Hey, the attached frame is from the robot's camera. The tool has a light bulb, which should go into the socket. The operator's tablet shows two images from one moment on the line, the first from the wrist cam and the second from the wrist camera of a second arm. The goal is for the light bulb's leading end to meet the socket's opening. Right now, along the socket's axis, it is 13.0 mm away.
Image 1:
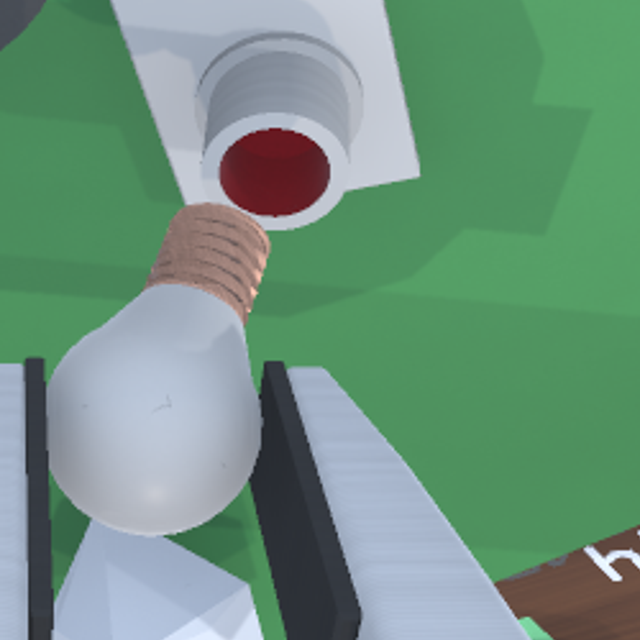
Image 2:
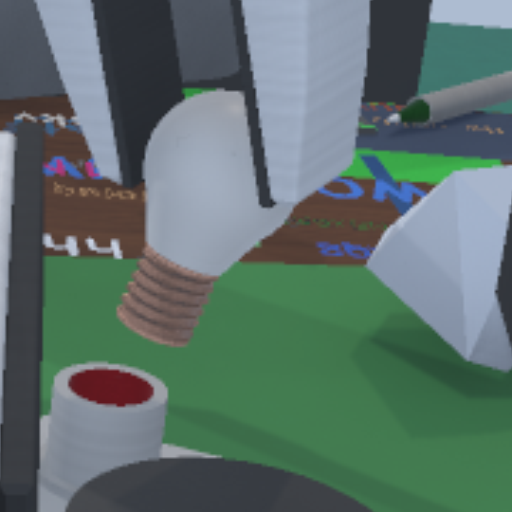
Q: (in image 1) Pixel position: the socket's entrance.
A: (274, 174)
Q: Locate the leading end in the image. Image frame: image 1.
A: (220, 235)
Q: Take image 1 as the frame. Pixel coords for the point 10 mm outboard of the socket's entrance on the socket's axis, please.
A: (271, 219)
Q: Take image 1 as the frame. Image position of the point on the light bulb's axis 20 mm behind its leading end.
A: (175, 357)
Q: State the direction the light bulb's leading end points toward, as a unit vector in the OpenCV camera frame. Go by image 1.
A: [0.37, -0.80, 0.47]
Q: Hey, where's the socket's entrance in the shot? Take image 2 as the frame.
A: (111, 387)
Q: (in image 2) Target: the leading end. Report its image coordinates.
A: (151, 328)
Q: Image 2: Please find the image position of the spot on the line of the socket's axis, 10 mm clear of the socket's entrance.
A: (117, 333)
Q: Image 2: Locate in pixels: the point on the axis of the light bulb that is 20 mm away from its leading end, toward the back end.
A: (198, 224)
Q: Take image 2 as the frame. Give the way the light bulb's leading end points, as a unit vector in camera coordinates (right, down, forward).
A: [-0.38, 0.90, 0.22]
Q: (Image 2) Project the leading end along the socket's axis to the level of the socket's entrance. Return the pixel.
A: (143, 397)
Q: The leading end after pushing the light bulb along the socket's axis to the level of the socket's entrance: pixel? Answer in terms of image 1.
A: (227, 175)
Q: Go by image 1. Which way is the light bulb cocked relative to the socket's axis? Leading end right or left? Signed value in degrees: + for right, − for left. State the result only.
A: 12
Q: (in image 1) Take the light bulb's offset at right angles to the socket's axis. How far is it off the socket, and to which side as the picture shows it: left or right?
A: 6.3 mm to the left
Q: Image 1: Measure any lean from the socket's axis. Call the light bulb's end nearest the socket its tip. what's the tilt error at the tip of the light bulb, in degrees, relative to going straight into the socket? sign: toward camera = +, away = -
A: +12°
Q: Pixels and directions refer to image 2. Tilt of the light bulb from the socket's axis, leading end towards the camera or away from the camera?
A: Towards
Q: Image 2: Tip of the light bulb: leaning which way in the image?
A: Left
